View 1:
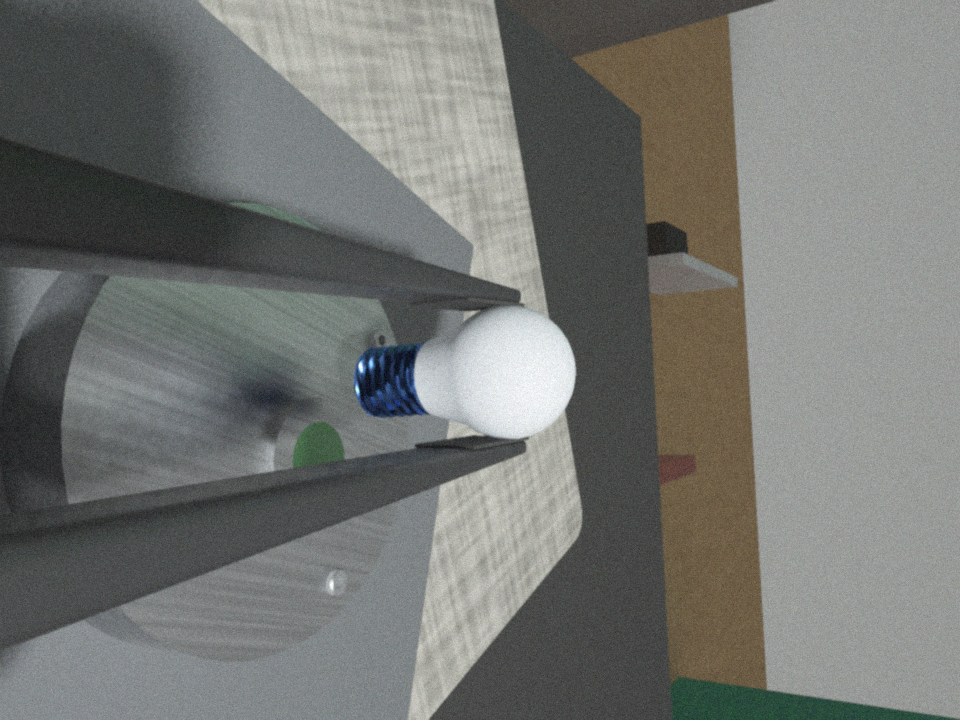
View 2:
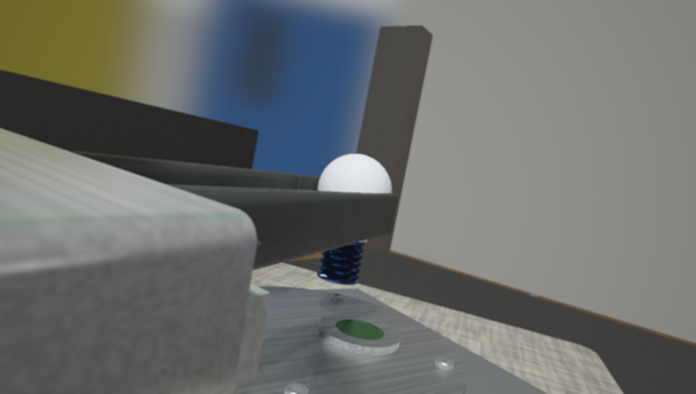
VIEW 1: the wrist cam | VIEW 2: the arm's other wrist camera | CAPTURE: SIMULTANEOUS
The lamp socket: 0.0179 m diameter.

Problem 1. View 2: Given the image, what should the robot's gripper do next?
Tilt the held bulb's back end 3 deg closer to the camera, pivoting on its leading end. Shift the held bulb 12.1 mm right and 14.1 mm closer to the camera. Then slide it straight in.
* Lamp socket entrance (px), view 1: [319, 459]
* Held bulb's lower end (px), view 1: [373, 382]
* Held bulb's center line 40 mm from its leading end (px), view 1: [527, 370]
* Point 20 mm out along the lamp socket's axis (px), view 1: [386, 460]
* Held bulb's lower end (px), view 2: [336, 279]
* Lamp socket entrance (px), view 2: [360, 329]
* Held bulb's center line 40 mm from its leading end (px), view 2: [357, 179]
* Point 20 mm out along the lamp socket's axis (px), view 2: [370, 275]
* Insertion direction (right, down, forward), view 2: [-0.19, 0.98, 0.07]
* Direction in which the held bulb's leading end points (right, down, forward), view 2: [-0.20, 0.98, 0.02]
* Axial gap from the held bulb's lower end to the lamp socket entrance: 12.4 mm
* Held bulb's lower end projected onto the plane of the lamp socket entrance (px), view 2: [331, 309]
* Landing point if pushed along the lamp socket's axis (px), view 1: [333, 385]
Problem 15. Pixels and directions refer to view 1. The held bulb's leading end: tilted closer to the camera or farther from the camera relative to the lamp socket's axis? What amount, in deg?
Closer, 3 deg
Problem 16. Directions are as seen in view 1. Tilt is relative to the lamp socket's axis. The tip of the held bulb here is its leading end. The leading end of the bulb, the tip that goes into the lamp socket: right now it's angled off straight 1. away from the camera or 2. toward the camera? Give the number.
2
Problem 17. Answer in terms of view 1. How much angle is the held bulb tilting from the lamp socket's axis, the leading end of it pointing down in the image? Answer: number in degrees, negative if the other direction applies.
1
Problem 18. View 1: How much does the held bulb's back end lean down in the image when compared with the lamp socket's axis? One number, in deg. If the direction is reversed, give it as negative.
-1
